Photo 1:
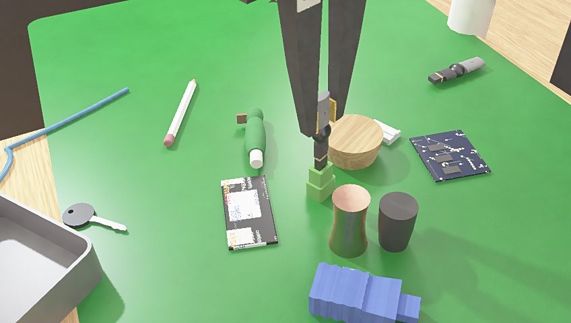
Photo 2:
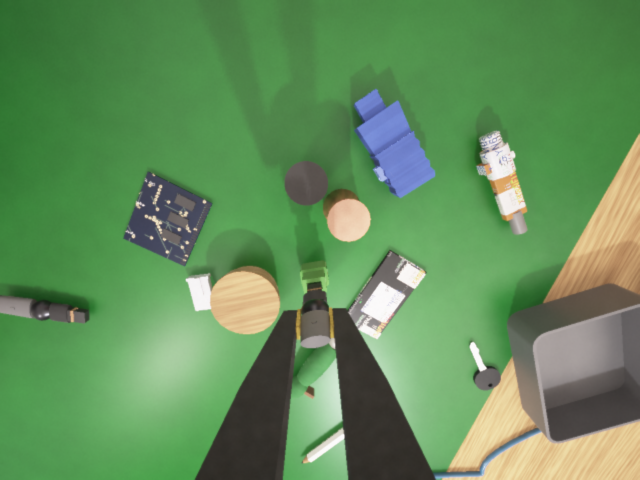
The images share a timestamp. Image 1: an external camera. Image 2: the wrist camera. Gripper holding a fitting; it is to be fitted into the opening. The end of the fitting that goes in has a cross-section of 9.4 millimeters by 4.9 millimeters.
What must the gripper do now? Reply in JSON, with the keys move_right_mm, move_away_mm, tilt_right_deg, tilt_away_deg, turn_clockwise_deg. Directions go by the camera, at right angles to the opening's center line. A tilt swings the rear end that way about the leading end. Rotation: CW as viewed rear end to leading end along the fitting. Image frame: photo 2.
{"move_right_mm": 0.0, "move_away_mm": -0.1, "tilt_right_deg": 0, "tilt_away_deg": 0, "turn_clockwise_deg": 0}

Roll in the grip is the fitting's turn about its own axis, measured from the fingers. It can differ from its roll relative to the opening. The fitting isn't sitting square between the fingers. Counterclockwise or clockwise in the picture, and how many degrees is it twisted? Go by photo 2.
Counterclockwise, 7°
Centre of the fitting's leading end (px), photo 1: (320, 164)
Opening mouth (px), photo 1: (320, 165)
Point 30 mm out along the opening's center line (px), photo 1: (321, 134)
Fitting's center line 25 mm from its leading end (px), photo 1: (321, 139)
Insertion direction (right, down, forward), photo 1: [0.03, 0.74, 0.67]
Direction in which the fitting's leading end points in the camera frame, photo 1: [0.03, 0.74, 0.68]
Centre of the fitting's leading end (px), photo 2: (314, 286)
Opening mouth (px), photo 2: (314, 286)
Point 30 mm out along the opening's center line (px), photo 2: (314, 307)
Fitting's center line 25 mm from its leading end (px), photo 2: (314, 304)
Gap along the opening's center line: 0.9 mm
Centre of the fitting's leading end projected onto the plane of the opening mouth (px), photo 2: (314, 286)
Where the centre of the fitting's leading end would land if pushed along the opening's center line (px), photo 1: (320, 165)
